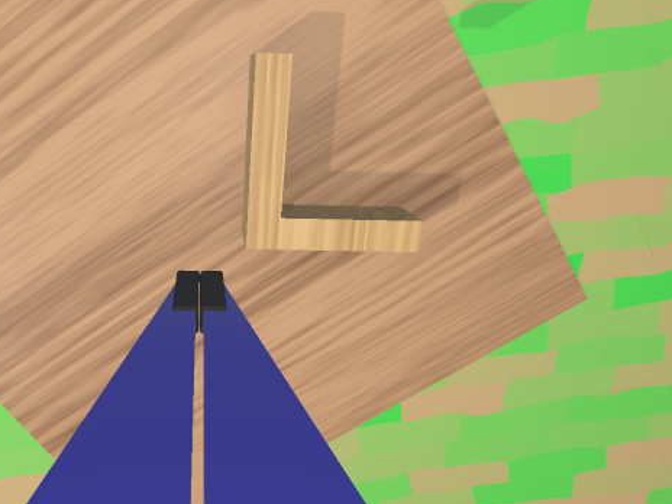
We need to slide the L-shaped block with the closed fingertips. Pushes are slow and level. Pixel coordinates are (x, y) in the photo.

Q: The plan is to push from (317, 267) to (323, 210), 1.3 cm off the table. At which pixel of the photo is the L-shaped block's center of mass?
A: (299, 185)

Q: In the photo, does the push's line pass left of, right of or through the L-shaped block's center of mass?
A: Right of it

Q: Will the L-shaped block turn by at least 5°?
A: Yes
